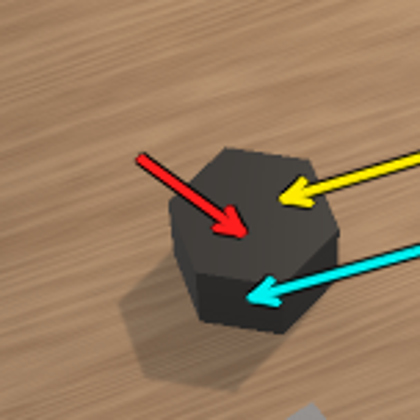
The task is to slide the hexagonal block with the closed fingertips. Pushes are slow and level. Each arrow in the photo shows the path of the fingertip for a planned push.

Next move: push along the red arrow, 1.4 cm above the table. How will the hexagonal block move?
It slides along with almost no turn.
